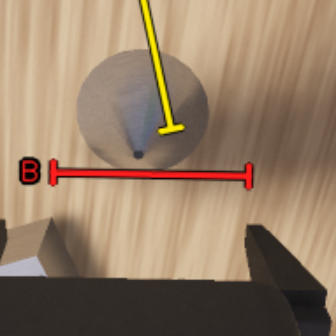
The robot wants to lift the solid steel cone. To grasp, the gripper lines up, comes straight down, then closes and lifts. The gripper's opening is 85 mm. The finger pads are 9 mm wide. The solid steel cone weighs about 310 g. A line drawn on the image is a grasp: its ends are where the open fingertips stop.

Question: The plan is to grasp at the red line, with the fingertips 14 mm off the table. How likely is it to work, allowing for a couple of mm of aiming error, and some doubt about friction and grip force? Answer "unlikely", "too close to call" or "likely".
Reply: unlikely
